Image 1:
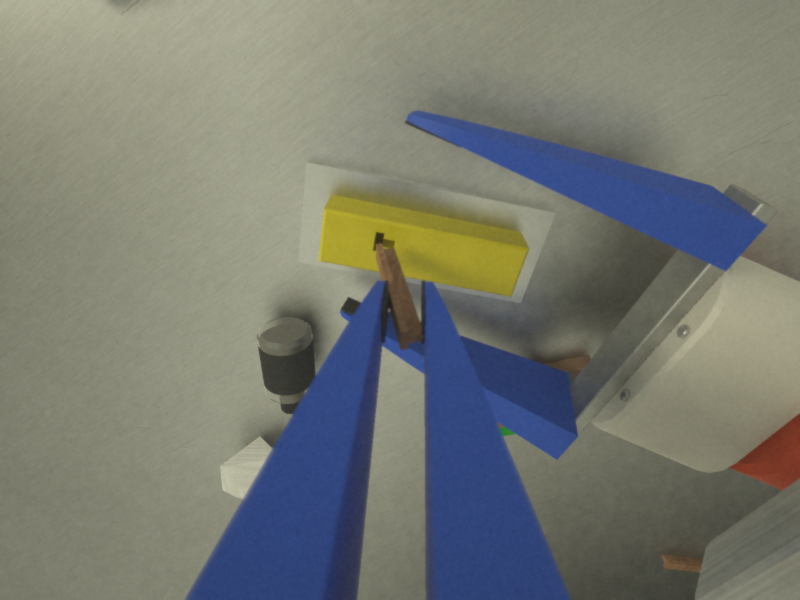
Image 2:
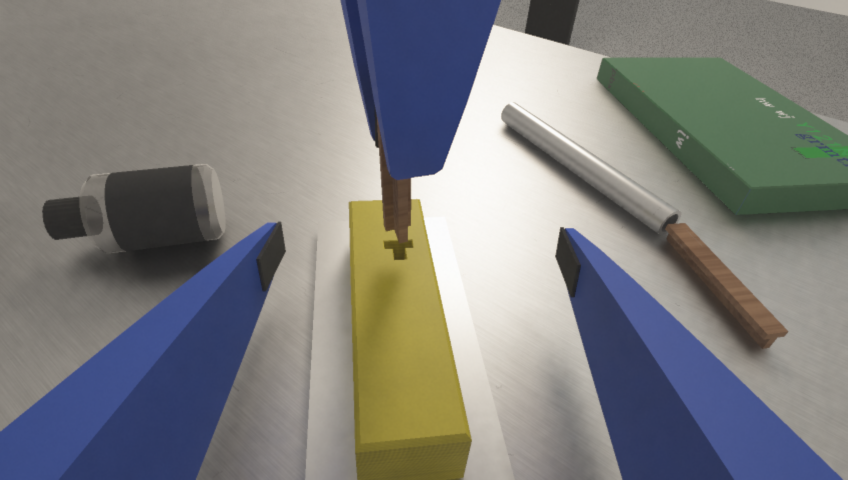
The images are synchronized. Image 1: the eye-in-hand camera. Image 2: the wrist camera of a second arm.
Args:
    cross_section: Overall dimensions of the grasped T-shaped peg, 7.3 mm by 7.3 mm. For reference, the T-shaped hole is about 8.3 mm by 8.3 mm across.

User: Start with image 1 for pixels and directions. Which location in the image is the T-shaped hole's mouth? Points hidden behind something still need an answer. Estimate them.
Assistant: (384, 243)
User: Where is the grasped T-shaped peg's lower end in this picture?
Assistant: (385, 251)
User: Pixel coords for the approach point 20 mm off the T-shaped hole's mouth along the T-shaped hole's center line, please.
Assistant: (380, 265)
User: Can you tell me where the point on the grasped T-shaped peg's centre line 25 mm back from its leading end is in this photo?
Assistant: (396, 287)
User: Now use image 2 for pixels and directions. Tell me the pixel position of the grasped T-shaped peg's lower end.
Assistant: (399, 232)
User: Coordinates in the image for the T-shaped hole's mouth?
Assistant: (399, 249)
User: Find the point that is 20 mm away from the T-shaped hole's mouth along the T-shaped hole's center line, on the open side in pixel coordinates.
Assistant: (400, 192)
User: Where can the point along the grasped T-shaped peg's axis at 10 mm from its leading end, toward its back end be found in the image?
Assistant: (399, 209)
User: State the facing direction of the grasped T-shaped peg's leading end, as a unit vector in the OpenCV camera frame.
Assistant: [-0.03, 0.58, 0.81]
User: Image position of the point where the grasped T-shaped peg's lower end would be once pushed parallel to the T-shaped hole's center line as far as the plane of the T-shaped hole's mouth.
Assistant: (399, 251)
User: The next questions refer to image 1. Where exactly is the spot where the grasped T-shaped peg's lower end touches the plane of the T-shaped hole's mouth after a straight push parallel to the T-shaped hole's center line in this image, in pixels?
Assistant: (386, 243)
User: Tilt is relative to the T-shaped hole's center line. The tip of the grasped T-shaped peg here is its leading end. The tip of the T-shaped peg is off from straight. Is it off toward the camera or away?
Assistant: toward
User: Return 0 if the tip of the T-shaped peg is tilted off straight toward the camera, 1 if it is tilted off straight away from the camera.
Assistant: 0
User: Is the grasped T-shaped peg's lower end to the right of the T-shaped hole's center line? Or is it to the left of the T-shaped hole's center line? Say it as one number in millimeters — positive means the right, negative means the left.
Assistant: 0.7
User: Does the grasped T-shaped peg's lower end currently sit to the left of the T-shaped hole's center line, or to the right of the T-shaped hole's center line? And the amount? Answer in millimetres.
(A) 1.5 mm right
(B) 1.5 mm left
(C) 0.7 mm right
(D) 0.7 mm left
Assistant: C
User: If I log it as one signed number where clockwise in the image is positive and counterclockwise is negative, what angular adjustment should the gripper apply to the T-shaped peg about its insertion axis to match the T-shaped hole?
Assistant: 11°
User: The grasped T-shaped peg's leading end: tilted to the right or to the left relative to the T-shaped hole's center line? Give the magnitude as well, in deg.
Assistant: Left, 14°
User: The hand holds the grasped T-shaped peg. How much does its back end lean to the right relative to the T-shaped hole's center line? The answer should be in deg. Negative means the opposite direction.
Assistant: 14
